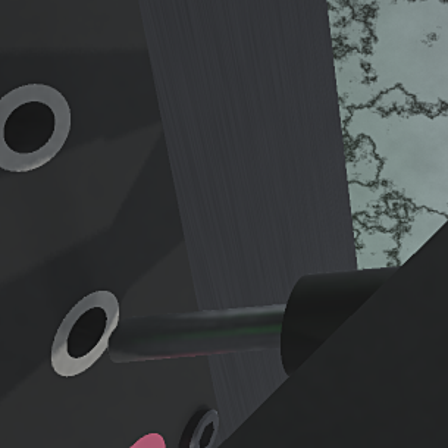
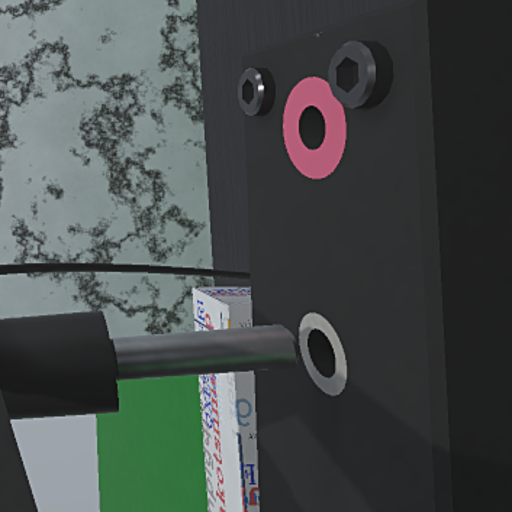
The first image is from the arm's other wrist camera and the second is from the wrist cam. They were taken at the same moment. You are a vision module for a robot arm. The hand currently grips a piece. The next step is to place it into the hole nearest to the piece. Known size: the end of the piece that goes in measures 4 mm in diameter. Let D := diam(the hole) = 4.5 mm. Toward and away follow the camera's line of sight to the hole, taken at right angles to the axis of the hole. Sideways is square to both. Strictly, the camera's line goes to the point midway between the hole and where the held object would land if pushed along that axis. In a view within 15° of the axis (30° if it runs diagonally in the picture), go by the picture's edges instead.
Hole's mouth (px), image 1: [87, 331]
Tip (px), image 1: [118, 340]
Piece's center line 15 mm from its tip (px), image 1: [273, 326]
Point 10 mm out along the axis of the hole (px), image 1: [189, 335]
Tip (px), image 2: [291, 345]
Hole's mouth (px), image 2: [321, 352]
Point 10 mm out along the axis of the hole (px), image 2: [220, 353]
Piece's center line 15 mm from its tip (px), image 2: [138, 357]
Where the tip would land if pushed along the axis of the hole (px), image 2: [321, 345]
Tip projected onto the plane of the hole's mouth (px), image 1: [87, 339]
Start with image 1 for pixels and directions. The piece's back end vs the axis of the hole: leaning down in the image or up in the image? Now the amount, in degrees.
6° up
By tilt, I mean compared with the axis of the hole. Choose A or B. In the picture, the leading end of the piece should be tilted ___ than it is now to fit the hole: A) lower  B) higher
B
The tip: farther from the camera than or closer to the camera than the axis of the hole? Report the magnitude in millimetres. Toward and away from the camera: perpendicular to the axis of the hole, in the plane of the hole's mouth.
0.5 mm farther
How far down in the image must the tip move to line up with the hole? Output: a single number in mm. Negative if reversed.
-0.6
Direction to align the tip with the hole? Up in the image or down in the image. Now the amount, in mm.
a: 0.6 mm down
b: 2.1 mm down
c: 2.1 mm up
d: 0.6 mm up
d
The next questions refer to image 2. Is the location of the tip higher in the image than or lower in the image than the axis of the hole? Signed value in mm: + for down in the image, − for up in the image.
-0.7
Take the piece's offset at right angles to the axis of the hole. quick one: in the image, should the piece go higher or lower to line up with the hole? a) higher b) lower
b
